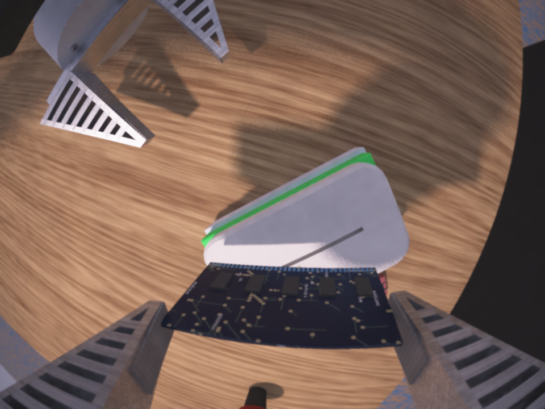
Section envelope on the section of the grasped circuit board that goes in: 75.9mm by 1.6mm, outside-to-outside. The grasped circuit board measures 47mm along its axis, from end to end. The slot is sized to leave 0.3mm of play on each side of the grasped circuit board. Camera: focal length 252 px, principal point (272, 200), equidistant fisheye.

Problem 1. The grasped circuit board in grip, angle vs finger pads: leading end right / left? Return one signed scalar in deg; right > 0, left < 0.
10
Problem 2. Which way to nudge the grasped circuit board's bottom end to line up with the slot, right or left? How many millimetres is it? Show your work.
Leading end at (290, 268), slot at (295, 261)
Gap along the axis ≈ 16.8 mm
Pushed straight in, it lands at (290, 253)
Its miss has a component of 4.8 px left
Scale that way ≈ 1.96 px/mm
Offset = 4.8 / 1.96 = 2.4 mm
Answer: right, 2.4 mm
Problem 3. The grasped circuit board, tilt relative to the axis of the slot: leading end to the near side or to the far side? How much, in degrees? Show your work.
Leading end at (290, 268)
30 mm back along its center line: (280, 309)
If it were straight, that would be at (288, 307)
The difference has a component of 3.3 px to the far side
At about 2.33 px/mm, that's 3.3 / 2.33 = 1.4 mm
Its back end leans asin(1.4 / 30) = 3° that way, so its leading end points to the near side
Answer: near side, 3°
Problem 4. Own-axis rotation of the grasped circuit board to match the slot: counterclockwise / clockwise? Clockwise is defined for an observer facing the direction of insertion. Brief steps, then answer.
Across its leading end, its midline runs from (213, 263) to (371, 268)
Matched to the slot, that would run from (225, 292) to (366, 234)
So it's rolled about 27° clockwise
Answer: counterclockwise
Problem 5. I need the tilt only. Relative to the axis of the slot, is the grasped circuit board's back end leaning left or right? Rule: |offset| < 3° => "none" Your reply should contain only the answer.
left
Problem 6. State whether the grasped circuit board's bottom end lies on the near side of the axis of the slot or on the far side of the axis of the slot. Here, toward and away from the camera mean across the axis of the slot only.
near side
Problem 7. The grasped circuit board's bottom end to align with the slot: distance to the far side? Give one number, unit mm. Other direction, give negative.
4.6
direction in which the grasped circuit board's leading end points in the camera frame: [0.17, -0.24, 0.96]
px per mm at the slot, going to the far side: 1.8
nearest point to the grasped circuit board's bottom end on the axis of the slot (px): (295, 277)
